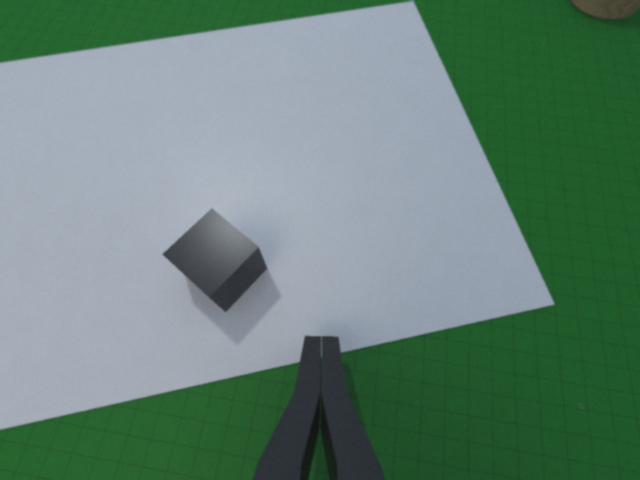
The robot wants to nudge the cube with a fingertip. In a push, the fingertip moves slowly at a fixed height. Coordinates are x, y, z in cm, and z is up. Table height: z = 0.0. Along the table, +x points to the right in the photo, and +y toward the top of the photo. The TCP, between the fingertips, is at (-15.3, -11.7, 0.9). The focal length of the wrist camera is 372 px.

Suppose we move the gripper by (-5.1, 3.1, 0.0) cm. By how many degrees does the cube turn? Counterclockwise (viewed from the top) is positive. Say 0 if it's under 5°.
-50

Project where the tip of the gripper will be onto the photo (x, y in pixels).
(205, 279)

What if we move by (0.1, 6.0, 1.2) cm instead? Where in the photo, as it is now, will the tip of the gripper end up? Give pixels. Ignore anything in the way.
(322, 208)
